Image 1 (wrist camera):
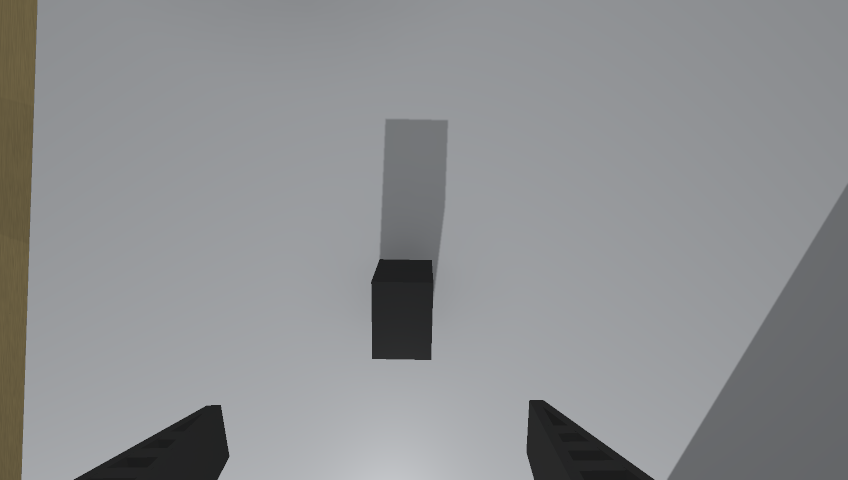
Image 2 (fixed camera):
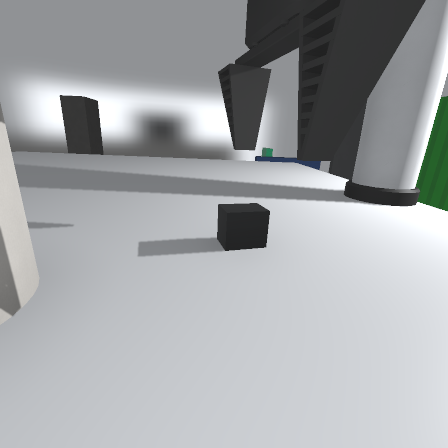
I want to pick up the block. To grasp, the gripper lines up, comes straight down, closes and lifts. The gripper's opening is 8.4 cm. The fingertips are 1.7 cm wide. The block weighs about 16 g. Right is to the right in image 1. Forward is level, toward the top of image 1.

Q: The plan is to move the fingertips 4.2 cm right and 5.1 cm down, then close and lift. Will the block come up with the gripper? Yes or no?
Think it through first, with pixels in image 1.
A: Open fingertips: (391, 341) and (598, 337)
Their height above the table: 1.3 cm
Way in: a finger hits the block at (380, 339).
Answer: No

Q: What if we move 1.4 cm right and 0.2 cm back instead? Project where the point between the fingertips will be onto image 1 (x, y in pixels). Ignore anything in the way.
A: (426, 434)

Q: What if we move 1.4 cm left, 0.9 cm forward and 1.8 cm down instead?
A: (338, 362)

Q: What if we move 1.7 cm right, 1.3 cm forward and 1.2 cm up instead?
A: (440, 419)

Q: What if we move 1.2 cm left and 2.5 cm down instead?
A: (349, 375)

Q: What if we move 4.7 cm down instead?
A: (390, 343)

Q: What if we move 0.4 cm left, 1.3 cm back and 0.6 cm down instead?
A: (367, 451)
